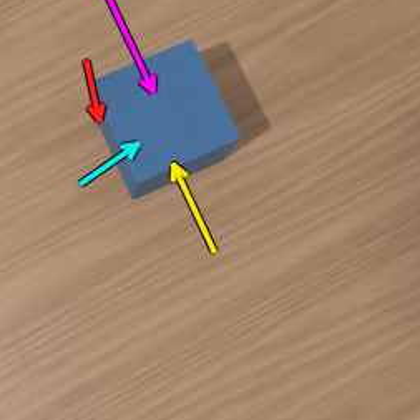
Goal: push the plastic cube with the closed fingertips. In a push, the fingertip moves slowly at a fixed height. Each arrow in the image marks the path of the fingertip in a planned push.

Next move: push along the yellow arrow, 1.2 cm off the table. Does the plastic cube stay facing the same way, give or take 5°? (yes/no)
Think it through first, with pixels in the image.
The push goes from (213, 250) to (173, 165).
In the image, it goes mostly up.
The center of mass is at (160, 123). Projected to the push's height, it's at (159, 129).
The push's line passes through the center of mass.
Pushing up, through the center of mass, slides it with almost no turn.
Answer: yes
